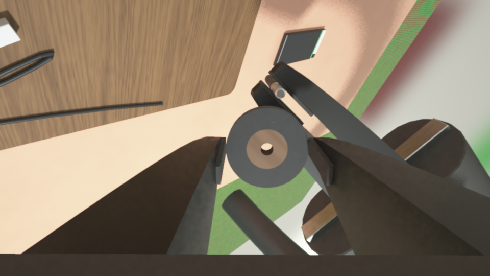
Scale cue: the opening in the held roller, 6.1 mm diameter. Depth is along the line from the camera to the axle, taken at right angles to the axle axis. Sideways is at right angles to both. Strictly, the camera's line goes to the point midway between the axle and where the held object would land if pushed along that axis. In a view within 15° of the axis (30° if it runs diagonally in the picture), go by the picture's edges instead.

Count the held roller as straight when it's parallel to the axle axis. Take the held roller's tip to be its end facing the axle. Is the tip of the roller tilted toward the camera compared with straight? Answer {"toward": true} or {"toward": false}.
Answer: {"toward": false}
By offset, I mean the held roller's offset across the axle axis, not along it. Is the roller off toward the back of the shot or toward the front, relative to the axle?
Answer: Toward the back
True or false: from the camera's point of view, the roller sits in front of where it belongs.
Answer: False
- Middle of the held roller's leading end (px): (266, 144)
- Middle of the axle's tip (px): (280, 93)
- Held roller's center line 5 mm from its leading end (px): (266, 146)
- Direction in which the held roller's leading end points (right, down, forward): [0.04, -0.24, 0.97]
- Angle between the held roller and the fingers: 5°
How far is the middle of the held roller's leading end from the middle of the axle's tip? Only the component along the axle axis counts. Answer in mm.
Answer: Unclear when looking along the axis: roughly 0 to 9 mm. A look from the side would settle it.
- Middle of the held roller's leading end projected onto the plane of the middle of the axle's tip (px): (266, 143)
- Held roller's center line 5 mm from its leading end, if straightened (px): (267, 147)
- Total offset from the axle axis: 26.3 mm
